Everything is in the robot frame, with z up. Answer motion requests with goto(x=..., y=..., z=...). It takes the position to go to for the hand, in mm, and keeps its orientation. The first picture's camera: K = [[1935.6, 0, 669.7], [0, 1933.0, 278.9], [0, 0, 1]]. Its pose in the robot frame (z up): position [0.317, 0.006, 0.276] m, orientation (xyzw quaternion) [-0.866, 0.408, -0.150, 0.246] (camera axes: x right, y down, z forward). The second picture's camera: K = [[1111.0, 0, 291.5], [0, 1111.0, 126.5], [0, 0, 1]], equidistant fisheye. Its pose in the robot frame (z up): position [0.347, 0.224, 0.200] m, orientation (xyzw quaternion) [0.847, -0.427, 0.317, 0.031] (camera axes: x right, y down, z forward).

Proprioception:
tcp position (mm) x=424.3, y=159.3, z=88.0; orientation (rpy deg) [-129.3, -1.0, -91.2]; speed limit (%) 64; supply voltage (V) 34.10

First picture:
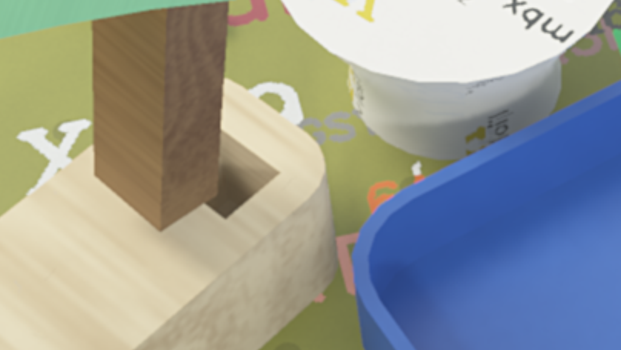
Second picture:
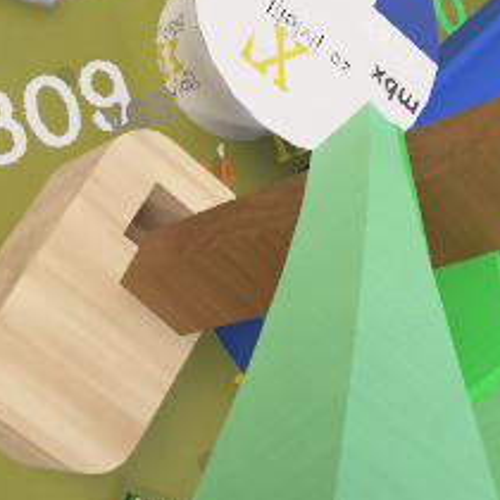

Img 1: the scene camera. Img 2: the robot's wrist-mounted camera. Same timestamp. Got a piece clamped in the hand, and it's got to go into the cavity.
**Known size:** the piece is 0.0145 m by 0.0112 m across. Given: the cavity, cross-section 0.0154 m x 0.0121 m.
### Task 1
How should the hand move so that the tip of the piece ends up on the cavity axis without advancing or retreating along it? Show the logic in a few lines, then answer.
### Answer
Now at x=424.3, y=159.3, z=88.0
Move by x=11.9, y=0.4, z=0.0
x: 424.3 + 11.9 = 436.2
y: 159.3 + 0.4 = 159.7
z: 88.0 + 0.0 = 88.0
Answer: goto(x=436.2, y=159.7, z=88.0)
